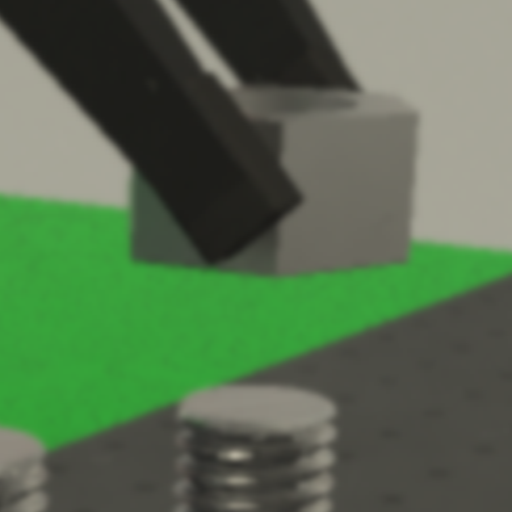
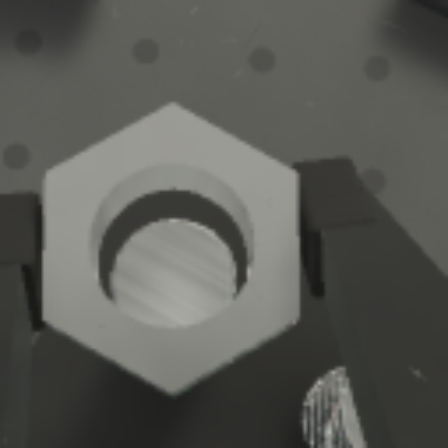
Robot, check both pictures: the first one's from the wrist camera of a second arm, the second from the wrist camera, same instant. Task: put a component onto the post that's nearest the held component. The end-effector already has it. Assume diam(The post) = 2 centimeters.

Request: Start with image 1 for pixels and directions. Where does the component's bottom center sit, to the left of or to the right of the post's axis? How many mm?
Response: 0.0 mm

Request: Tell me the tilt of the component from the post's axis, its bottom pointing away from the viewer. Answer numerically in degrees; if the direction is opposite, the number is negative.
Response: 0

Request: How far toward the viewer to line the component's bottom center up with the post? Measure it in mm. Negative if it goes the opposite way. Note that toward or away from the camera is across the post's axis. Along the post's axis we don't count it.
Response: -0.3
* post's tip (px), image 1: [256, 403]
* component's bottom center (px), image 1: [263, 248]
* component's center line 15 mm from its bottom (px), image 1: [268, 119]
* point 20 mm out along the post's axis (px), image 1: [263, 240]
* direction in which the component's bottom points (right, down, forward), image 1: [0.00, 0.93, 0.36]
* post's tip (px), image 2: [173, 280]
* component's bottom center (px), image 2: [173, 262]
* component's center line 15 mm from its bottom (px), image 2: [172, 246]
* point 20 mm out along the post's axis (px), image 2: [171, 262]
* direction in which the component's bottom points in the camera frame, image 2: [-0.07, 0.21, 0.98]
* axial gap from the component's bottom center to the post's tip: 19.1 mm
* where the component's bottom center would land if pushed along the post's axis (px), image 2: [175, 279]
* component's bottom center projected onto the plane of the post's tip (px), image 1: [256, 403]
